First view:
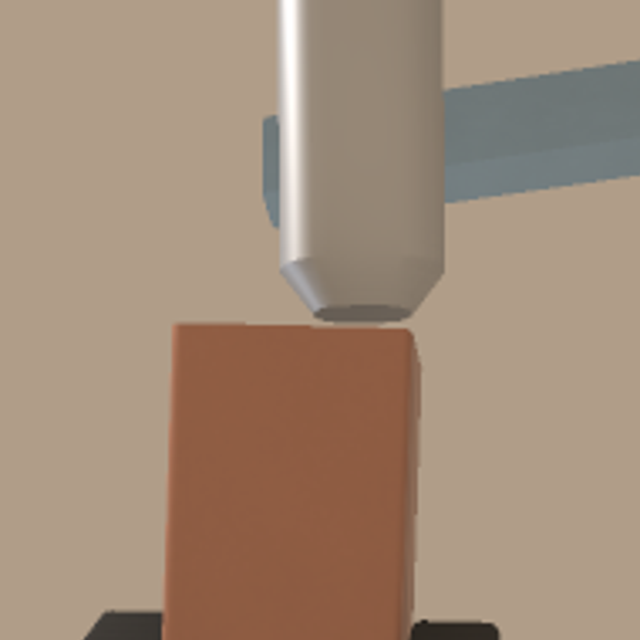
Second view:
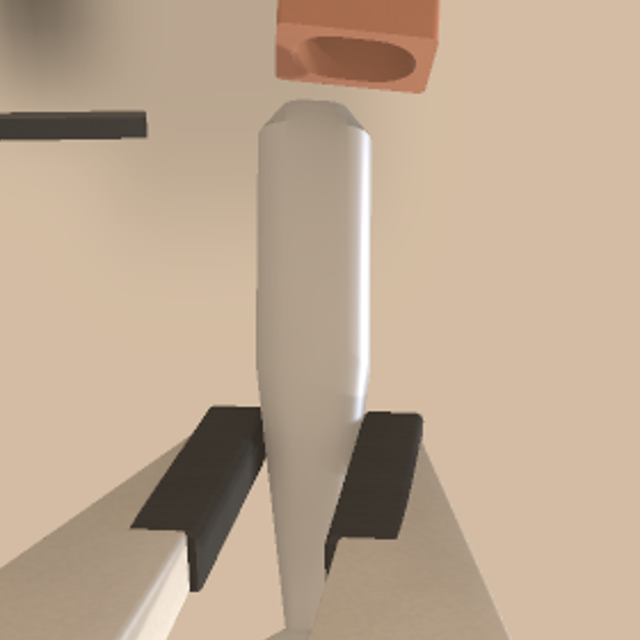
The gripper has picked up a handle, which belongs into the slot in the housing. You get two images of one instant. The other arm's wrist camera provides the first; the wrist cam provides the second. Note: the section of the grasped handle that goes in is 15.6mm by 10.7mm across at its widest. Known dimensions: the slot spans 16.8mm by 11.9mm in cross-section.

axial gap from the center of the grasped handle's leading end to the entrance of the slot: 4.7 mm
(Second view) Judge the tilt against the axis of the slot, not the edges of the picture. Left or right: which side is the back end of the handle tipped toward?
Right
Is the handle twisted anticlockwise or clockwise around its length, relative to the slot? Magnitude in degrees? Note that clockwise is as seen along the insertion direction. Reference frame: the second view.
clockwise, 0.3°
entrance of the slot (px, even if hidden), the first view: [302, 347]
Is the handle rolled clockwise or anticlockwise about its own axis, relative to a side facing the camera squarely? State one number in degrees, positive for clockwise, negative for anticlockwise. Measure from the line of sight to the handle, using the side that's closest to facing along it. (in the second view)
2.3
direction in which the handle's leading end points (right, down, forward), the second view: [0.00, -1.00, 0.08]
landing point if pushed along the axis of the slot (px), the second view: [316, 77]
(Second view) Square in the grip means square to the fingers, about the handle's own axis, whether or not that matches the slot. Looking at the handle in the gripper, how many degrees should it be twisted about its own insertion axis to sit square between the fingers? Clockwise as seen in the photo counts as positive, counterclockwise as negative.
-9.5°
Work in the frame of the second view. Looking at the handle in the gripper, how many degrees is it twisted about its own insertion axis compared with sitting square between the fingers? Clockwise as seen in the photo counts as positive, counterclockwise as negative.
9.5°
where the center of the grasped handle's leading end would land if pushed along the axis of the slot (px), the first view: [361, 365]
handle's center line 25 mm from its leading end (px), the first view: [360, 46]
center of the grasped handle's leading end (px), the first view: [363, 314]
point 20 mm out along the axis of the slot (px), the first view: [309, 125]
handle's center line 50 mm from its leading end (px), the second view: [312, 467]
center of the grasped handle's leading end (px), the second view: [315, 110]
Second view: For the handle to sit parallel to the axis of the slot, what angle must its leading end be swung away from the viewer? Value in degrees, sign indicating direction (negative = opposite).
0.0
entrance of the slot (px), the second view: [354, 60]
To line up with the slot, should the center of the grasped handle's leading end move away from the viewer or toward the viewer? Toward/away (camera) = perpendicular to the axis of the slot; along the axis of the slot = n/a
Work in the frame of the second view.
toward
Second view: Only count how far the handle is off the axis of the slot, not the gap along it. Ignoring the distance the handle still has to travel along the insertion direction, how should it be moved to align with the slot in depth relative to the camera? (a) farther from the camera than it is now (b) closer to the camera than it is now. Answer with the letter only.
b
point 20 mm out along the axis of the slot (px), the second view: [347, 204]
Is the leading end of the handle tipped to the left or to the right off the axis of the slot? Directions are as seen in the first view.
right
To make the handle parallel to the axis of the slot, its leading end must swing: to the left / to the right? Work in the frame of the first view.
left
